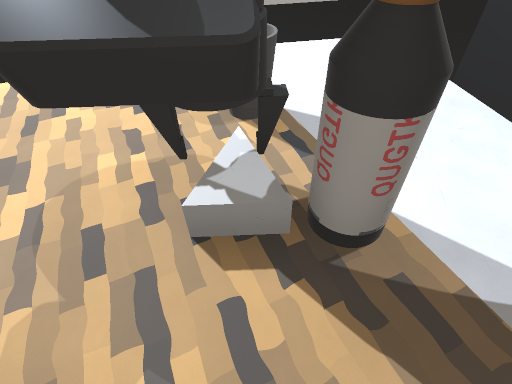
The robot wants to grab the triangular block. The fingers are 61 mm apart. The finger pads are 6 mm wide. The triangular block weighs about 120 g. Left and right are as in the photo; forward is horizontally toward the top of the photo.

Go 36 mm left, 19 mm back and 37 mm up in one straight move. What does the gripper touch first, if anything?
The triangular block
